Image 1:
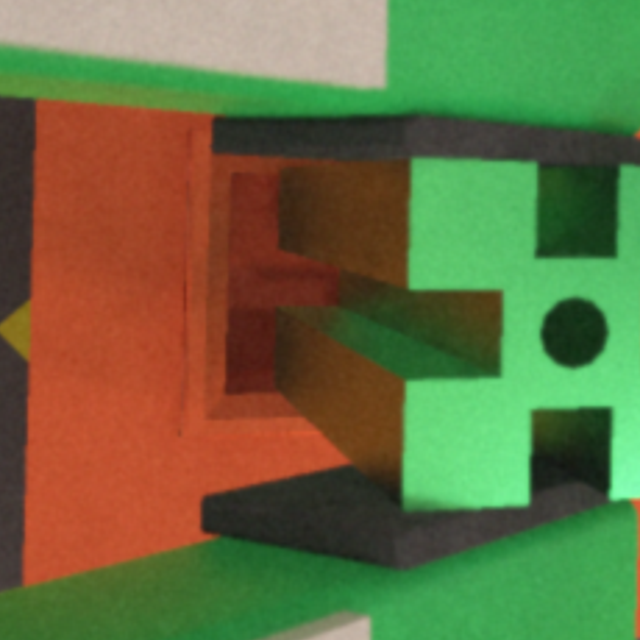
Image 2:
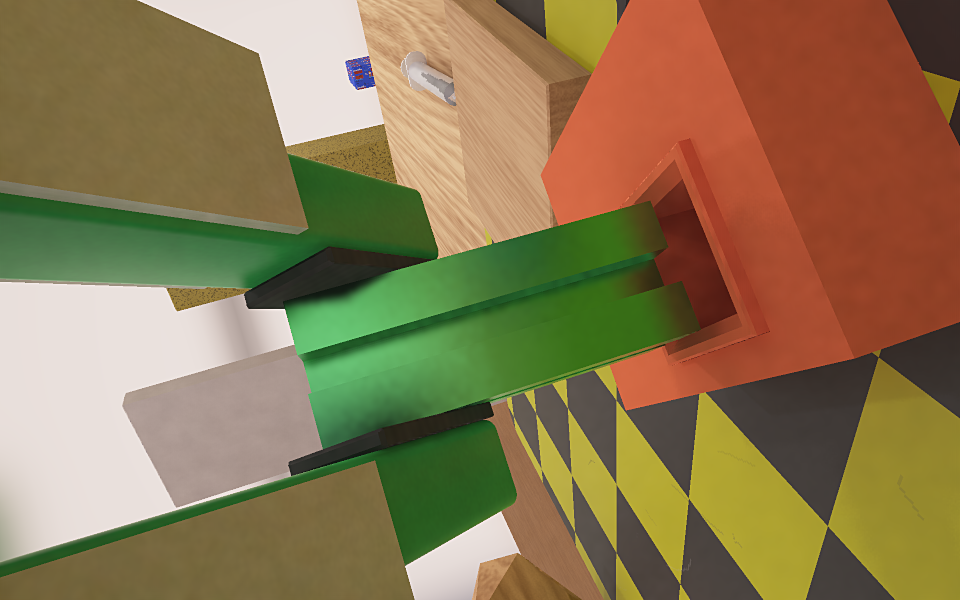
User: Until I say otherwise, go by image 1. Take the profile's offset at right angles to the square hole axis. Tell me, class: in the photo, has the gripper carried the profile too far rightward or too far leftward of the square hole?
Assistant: It has carried it too far rightward.
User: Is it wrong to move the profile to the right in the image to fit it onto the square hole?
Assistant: Yes
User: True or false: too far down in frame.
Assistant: False
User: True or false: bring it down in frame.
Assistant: True
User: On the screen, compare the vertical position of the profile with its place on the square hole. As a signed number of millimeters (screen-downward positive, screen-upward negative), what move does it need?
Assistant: +1 mm
